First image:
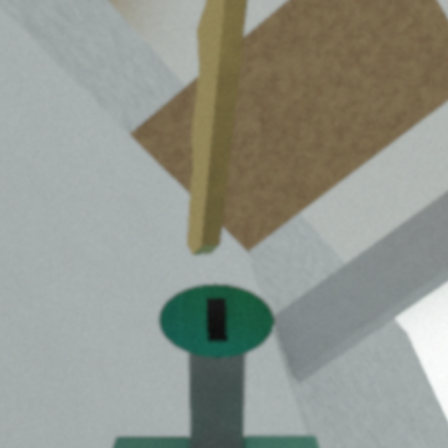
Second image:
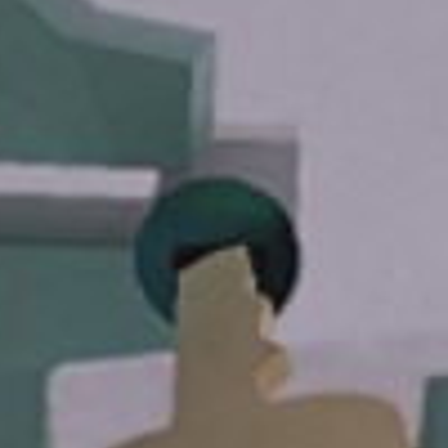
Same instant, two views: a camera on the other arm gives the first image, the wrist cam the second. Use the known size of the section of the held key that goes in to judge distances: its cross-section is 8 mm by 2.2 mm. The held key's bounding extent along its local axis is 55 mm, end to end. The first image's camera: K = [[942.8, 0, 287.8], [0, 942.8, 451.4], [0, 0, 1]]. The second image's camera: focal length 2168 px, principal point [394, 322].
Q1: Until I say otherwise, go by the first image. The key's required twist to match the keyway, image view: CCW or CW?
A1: CW
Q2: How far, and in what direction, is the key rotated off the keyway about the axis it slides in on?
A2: 15 degrees counterclockwise
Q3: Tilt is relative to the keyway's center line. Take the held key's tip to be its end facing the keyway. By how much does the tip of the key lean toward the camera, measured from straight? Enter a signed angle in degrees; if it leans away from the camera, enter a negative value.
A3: 3°
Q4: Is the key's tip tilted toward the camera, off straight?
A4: Yes.
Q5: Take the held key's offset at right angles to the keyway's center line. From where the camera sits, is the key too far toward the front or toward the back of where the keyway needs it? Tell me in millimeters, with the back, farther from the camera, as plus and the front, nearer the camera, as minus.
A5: +1.6 mm
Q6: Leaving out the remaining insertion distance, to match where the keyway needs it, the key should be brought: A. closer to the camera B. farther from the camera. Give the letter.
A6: A
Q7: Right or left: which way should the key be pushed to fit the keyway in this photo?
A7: It should be pushed to the right.
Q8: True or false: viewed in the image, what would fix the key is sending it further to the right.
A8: True
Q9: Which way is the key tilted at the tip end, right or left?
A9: Left
